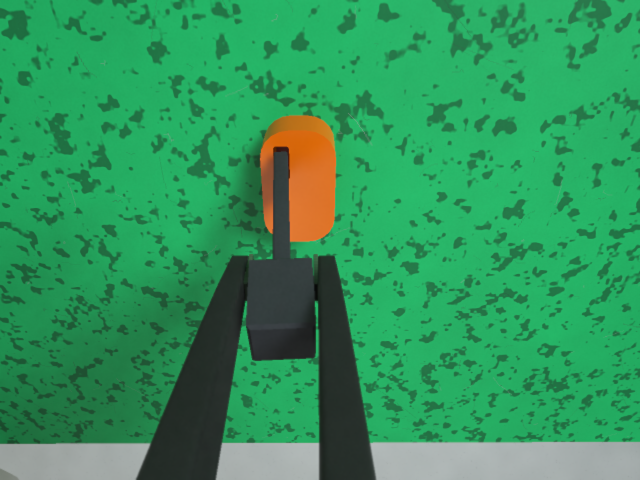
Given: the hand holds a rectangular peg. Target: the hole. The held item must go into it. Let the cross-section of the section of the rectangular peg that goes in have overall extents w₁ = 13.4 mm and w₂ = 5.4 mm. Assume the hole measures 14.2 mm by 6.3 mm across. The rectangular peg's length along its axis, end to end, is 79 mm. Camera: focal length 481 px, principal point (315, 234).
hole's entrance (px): (281, 163)
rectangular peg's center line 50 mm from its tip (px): (282, 264)
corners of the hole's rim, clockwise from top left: (272, 146), (289, 146), (290, 179), (274, 179)
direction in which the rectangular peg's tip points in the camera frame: [-0.05, -0.73, 0.68]
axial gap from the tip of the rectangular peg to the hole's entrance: 2.0 mm
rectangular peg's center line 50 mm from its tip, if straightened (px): (271, 232)
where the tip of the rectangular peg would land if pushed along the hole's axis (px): (281, 163)

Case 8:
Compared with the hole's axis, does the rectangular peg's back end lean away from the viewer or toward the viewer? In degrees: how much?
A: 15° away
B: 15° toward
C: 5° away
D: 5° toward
A

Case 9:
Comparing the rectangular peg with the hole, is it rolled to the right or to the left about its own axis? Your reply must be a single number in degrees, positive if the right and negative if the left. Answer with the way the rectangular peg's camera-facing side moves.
0

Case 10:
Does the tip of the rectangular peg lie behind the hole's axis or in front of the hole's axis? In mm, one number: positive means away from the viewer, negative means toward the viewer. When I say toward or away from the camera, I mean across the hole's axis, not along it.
0.0

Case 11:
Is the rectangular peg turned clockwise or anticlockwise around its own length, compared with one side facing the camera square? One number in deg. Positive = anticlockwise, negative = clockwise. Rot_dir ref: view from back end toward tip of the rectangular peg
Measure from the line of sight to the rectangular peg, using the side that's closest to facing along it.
2
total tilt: 16°
